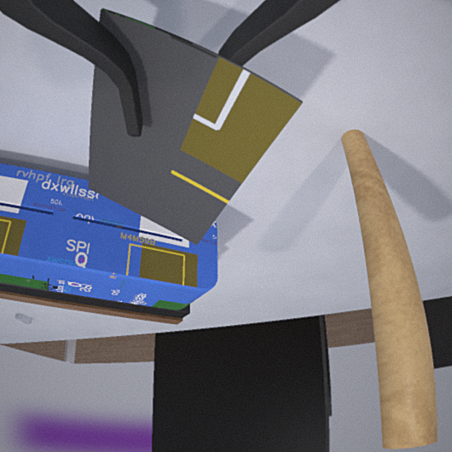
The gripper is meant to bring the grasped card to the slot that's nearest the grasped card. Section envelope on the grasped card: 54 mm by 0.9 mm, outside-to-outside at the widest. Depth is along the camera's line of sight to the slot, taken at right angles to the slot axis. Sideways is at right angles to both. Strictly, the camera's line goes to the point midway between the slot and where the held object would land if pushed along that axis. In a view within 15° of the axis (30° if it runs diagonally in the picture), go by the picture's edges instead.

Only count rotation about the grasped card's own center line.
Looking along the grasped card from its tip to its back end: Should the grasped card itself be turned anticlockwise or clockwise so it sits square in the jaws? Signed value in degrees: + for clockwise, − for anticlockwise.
+24
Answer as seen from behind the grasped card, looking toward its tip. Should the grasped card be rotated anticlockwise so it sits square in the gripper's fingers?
yes
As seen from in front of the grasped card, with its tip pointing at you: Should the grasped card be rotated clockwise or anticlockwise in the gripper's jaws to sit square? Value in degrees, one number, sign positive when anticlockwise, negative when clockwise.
-24
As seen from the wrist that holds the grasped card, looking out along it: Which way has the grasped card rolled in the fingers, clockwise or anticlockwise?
clockwise
